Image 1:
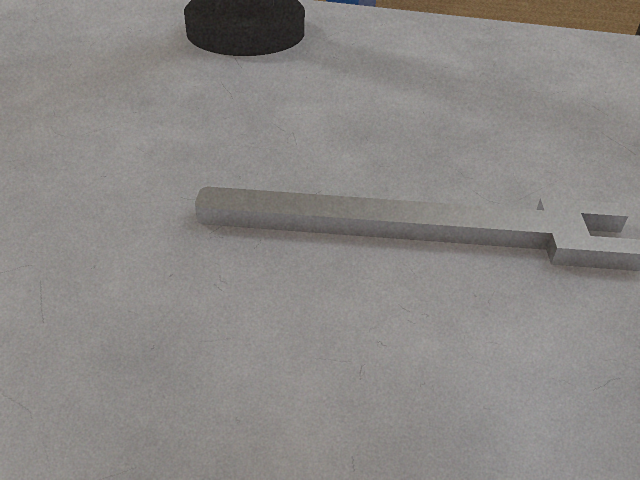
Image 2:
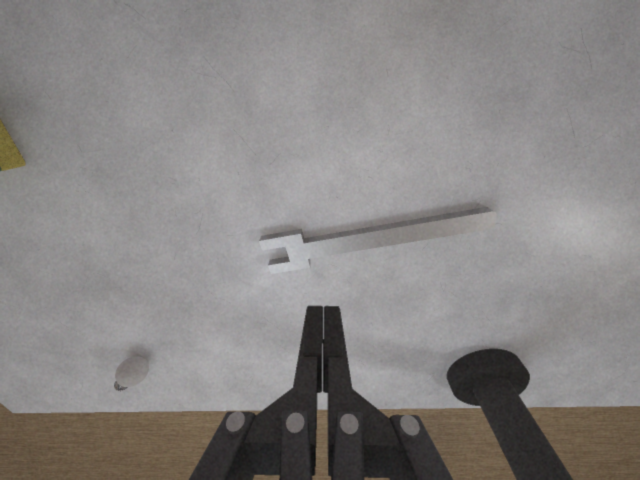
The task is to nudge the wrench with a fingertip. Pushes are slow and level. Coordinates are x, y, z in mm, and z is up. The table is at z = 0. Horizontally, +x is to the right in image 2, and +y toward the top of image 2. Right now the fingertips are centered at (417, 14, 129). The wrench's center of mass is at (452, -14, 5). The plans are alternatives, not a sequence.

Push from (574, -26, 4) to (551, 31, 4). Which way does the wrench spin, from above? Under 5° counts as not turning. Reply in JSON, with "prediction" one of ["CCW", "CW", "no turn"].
{"prediction": "CCW"}

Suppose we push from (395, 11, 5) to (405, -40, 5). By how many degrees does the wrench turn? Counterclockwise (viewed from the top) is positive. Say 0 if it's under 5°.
22

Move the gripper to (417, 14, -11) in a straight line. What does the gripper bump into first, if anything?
The table

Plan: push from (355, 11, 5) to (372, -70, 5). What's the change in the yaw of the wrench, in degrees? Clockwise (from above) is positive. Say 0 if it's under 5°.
-28

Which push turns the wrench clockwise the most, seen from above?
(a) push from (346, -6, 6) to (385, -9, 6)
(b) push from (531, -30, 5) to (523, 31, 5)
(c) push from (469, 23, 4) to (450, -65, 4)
(c)

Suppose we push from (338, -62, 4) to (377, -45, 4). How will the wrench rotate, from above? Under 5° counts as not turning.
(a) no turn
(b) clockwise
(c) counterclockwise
a

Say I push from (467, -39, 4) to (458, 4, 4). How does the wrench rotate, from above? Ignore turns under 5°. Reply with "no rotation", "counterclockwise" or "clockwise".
counterclockwise

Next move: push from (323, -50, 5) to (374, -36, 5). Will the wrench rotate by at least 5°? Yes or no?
No
